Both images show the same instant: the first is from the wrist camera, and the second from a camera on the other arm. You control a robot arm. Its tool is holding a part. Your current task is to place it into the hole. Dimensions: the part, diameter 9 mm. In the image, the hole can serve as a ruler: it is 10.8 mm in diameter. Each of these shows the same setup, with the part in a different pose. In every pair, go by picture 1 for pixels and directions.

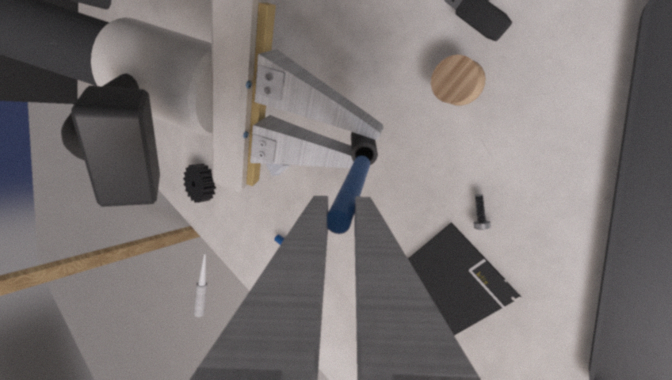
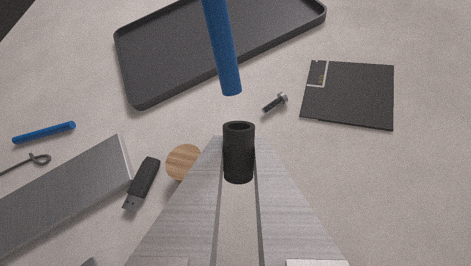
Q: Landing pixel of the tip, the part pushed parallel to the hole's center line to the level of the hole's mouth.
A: (360, 149)

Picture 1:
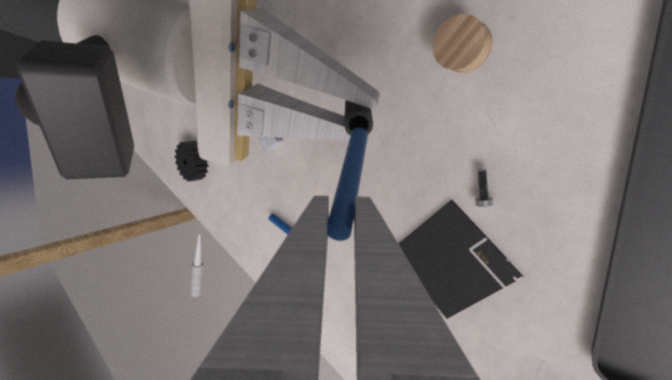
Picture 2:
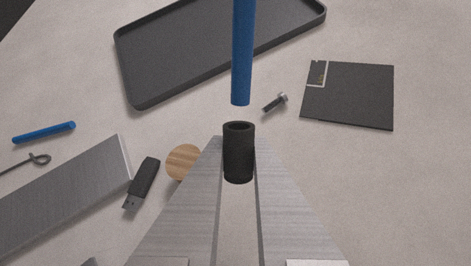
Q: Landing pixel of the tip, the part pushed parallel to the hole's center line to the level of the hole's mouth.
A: (358, 126)

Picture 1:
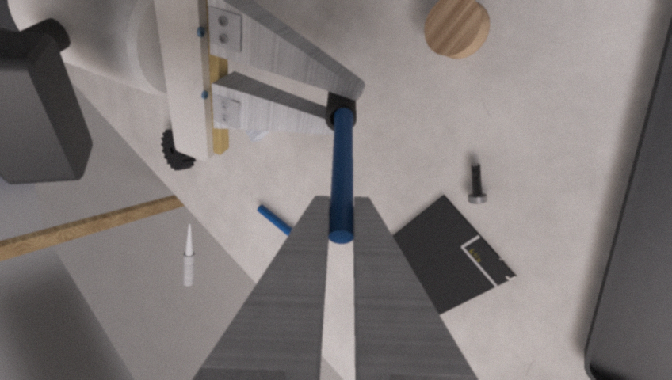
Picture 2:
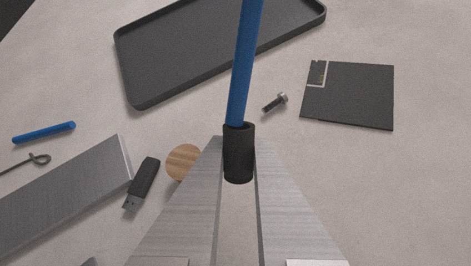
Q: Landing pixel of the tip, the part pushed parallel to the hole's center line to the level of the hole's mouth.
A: (343, 114)

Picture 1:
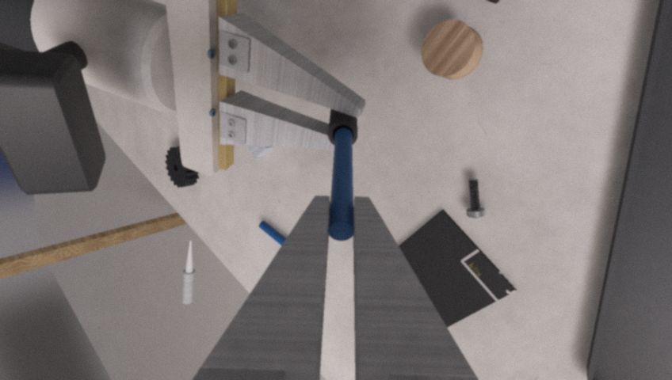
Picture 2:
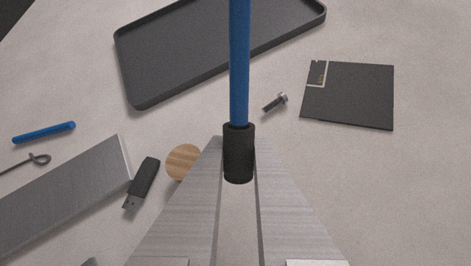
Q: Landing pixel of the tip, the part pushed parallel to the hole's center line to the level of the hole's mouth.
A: (343, 135)
